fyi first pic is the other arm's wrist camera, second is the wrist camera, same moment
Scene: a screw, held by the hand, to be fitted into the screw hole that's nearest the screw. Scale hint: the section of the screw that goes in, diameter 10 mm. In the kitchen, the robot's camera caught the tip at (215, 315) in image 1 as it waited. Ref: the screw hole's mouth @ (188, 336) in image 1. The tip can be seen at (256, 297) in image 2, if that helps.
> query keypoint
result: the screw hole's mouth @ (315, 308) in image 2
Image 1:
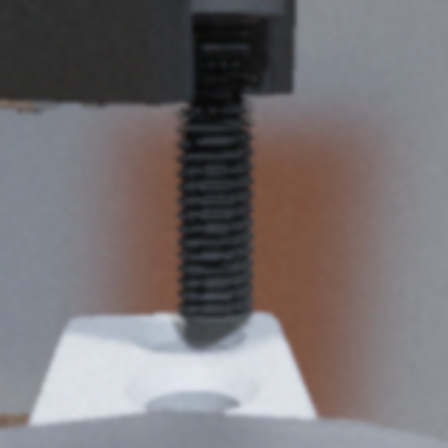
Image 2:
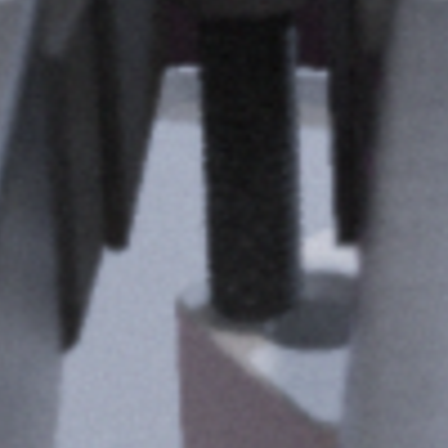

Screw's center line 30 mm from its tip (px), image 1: (214, 53)
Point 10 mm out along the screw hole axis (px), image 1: (186, 254)
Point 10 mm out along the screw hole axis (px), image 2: (314, 220)
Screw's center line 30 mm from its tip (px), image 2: (246, 22)
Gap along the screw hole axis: 1 mm
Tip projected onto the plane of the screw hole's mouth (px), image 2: (256, 308)
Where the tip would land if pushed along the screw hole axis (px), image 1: (215, 324)
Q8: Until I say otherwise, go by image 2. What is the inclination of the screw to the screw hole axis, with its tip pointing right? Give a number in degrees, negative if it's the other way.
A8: 0.6
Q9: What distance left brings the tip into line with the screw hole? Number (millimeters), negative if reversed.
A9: -6
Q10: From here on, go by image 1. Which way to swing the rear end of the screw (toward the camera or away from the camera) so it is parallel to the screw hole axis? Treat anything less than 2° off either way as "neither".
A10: neither
